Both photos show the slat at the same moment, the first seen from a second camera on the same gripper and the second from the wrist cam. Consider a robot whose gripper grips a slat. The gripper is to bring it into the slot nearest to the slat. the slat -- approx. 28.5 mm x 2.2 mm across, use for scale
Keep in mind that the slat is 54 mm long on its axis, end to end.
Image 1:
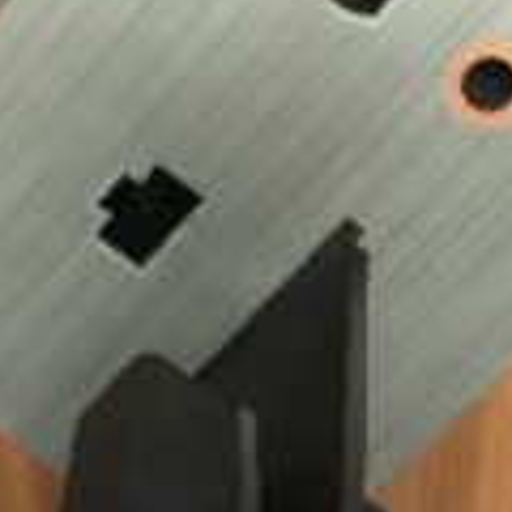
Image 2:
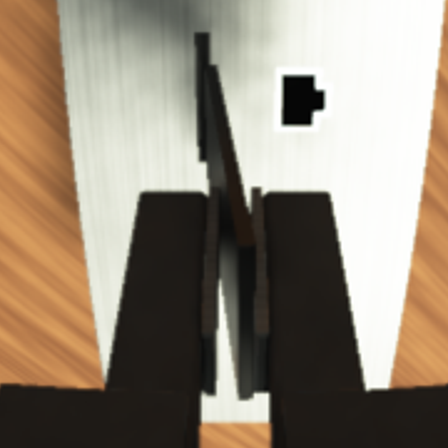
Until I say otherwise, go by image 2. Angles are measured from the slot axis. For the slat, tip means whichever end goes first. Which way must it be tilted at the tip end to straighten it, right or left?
right
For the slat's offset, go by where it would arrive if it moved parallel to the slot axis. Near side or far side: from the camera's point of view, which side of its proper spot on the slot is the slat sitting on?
Far side
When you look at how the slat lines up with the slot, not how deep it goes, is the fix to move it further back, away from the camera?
No
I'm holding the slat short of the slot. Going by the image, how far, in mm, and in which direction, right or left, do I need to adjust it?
2.1 mm, left
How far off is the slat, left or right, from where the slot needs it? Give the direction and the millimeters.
2.1 mm right
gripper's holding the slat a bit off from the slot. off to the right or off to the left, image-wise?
to the right
